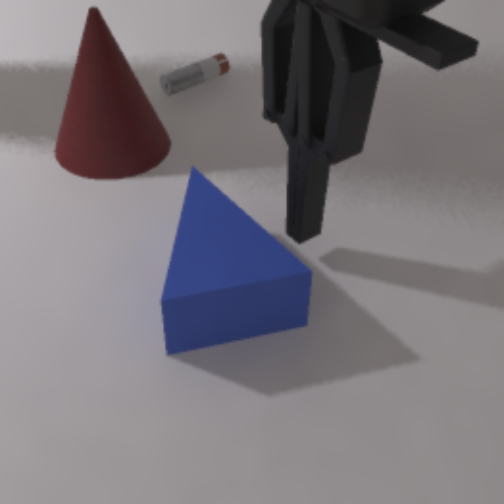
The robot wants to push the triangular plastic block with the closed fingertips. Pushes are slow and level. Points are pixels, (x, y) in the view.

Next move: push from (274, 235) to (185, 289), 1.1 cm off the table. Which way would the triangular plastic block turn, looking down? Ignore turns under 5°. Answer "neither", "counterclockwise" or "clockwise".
counterclockwise

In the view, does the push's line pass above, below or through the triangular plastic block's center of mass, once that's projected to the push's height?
Above it

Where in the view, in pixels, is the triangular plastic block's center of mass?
(221, 268)

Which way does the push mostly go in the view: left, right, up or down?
left
